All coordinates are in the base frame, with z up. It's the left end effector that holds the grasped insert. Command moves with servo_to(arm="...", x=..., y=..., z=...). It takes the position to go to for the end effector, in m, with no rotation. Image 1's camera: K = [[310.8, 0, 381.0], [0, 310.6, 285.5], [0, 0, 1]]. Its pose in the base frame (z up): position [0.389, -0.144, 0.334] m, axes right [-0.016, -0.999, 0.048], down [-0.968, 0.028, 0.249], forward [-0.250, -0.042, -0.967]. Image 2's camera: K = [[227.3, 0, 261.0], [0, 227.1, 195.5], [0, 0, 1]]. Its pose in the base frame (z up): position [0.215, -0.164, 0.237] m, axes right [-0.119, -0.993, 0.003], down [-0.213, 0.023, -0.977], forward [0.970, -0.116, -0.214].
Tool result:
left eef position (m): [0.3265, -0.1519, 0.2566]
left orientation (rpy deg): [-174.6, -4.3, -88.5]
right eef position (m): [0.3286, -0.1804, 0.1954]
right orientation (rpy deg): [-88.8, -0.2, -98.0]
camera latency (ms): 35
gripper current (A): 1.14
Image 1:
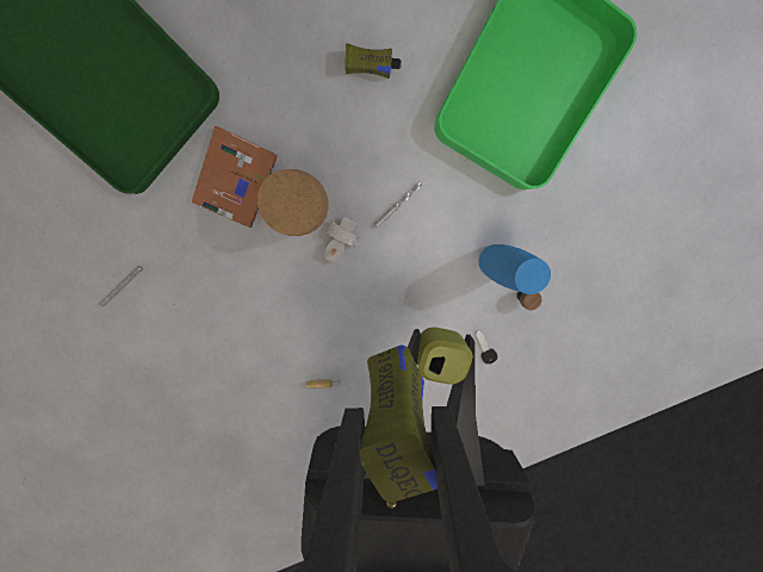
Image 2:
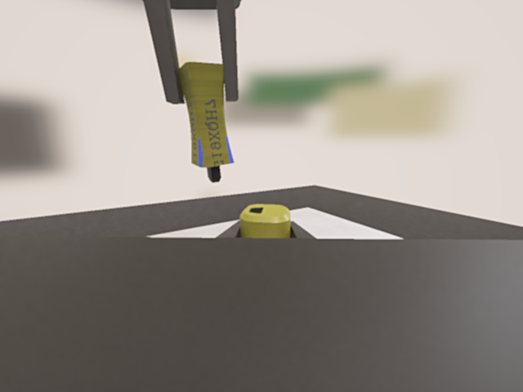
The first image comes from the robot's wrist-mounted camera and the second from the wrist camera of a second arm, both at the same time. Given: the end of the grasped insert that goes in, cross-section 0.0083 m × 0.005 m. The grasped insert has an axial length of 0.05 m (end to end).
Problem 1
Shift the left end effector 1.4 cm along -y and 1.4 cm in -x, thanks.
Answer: servo_to(arm="left", x=0.3125, y=-0.1659, z=0.2566)
